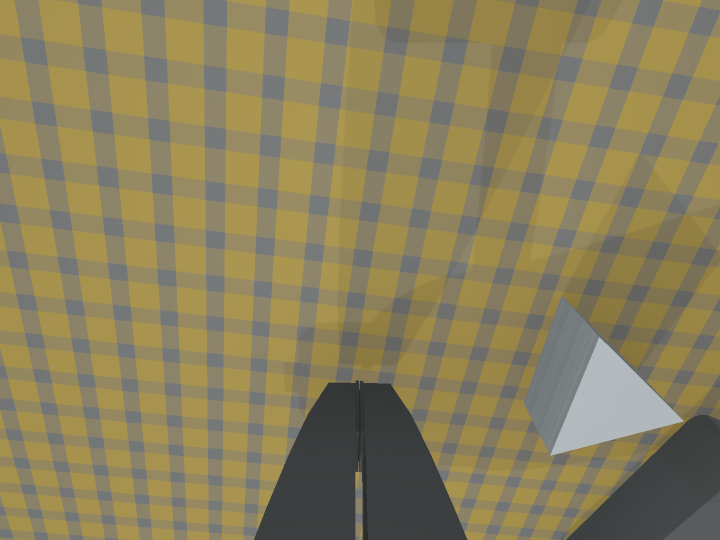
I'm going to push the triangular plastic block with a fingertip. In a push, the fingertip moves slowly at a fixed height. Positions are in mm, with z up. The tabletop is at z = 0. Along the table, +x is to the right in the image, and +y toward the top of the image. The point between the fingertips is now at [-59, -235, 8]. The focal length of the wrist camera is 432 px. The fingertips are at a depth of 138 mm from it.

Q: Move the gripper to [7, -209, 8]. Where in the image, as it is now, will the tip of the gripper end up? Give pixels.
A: [581, 330]

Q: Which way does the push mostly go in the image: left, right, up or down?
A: right

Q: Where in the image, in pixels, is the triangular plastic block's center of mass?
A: [590, 381]

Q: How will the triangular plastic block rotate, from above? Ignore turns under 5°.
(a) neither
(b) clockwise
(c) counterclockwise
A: b
